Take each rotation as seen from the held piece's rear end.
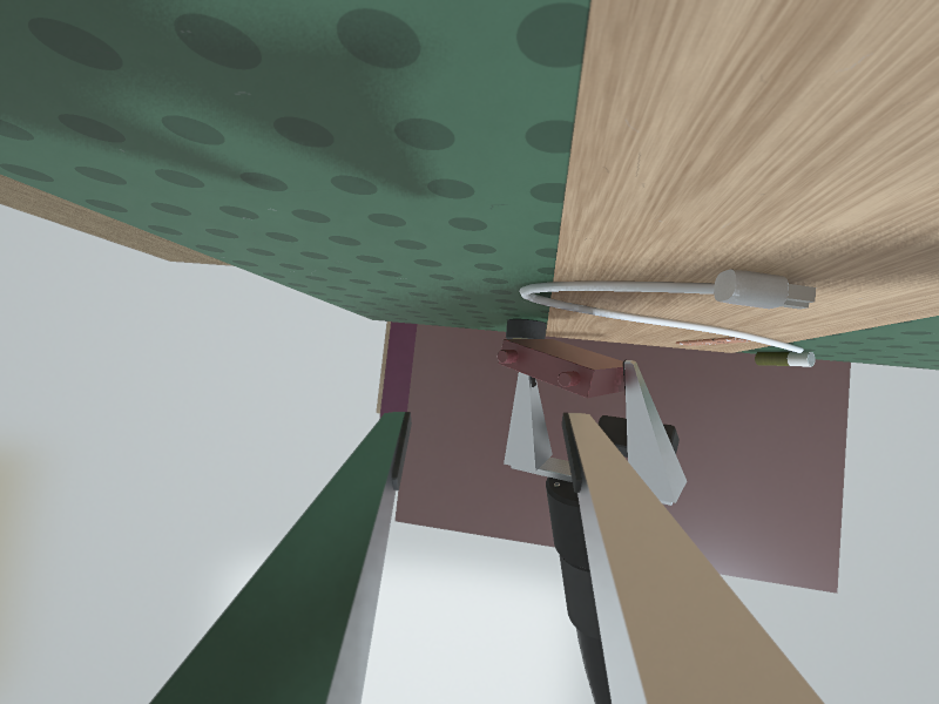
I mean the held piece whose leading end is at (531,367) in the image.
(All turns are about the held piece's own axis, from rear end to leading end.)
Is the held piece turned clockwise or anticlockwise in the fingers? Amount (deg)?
14° anticlockwise
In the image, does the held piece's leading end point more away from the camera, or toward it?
Toward
